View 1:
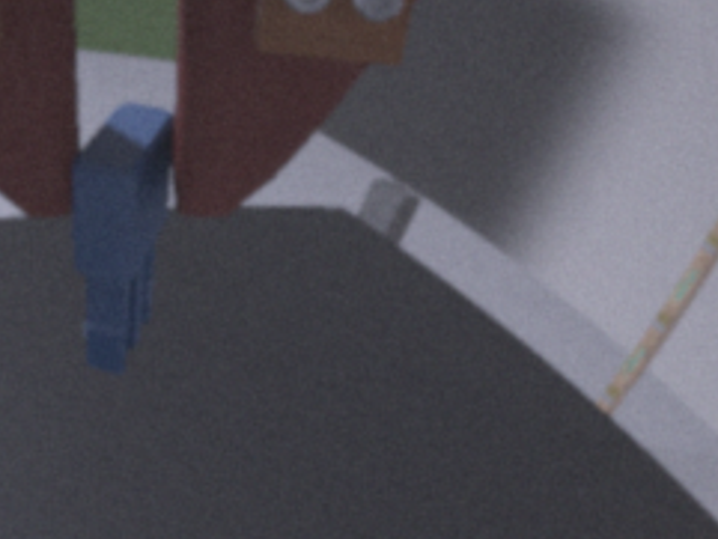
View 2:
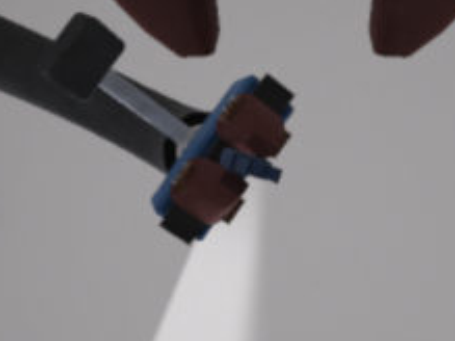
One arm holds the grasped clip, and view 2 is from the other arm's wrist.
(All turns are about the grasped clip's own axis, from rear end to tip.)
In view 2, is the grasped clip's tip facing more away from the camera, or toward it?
toward
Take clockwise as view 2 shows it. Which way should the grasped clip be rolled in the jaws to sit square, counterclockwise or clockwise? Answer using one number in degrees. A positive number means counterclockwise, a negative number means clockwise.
-19
